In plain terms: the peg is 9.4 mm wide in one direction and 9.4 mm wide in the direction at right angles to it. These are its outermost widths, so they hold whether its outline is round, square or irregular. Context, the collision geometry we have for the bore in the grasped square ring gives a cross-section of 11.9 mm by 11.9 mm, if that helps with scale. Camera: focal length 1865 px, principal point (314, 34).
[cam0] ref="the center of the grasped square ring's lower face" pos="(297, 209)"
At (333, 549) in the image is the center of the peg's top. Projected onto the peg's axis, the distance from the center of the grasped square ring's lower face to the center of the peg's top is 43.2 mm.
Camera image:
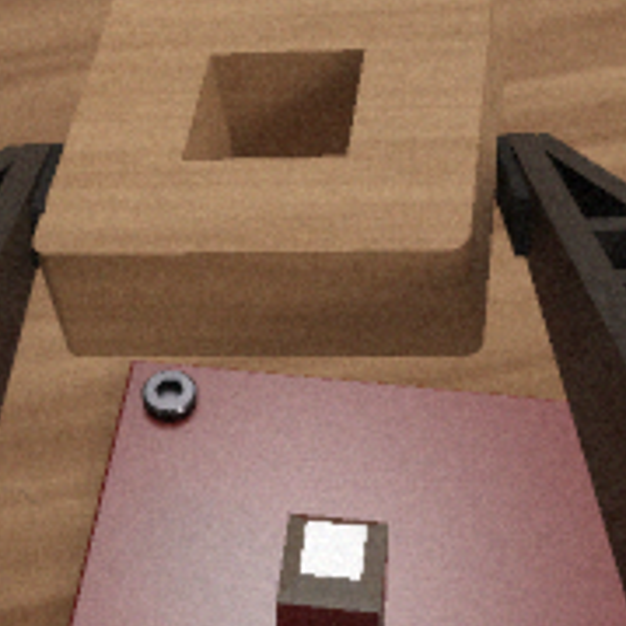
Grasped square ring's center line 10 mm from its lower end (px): (277, 111)
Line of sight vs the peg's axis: 33°
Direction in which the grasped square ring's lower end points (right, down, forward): [0.14, 0.78, 0.61]
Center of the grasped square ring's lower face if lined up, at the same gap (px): (336, 230)
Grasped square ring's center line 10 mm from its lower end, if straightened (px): (296, 116)
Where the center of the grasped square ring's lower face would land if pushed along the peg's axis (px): (301, 529)
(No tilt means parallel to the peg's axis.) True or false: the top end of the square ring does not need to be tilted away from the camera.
True
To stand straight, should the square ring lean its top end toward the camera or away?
toward
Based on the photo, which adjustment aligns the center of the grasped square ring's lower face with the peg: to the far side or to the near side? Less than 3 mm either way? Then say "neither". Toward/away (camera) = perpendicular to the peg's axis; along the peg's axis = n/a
neither
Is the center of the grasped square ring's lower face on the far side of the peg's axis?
Yes
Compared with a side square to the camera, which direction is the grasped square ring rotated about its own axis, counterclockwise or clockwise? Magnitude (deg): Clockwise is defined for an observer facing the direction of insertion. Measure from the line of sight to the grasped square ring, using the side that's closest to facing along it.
16° clockwise
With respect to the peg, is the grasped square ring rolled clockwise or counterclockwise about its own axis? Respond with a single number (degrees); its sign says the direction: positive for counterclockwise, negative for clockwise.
0
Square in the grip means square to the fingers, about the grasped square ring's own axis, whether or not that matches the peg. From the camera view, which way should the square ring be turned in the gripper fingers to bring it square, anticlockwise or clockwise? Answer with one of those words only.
anticlockwise
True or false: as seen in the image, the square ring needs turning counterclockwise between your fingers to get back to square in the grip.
True
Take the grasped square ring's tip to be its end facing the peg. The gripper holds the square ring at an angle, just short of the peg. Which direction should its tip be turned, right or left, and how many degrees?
Left, 8 degrees
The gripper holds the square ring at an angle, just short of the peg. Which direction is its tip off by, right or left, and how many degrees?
Right, 8 degrees
